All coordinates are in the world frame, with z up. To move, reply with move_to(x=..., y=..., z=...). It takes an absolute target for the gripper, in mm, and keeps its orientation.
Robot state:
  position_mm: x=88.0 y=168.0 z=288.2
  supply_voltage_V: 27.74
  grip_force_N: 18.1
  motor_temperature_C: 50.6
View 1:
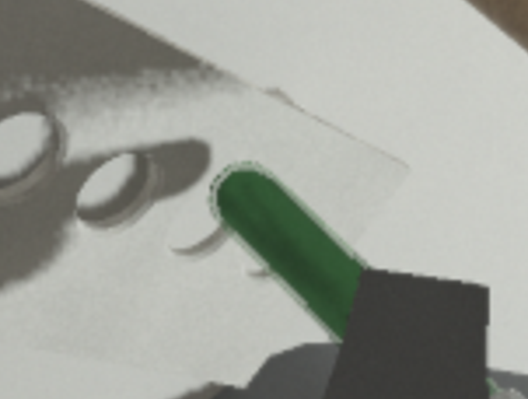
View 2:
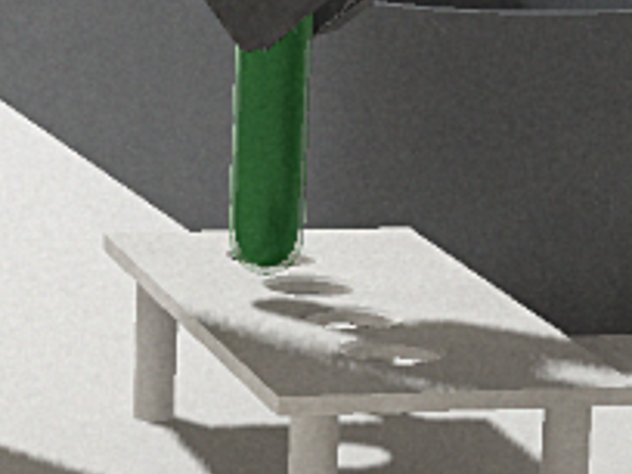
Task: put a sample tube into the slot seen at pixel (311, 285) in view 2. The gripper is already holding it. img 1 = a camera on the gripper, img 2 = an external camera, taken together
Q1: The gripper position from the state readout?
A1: x=88.0 y=168.0 z=288.2
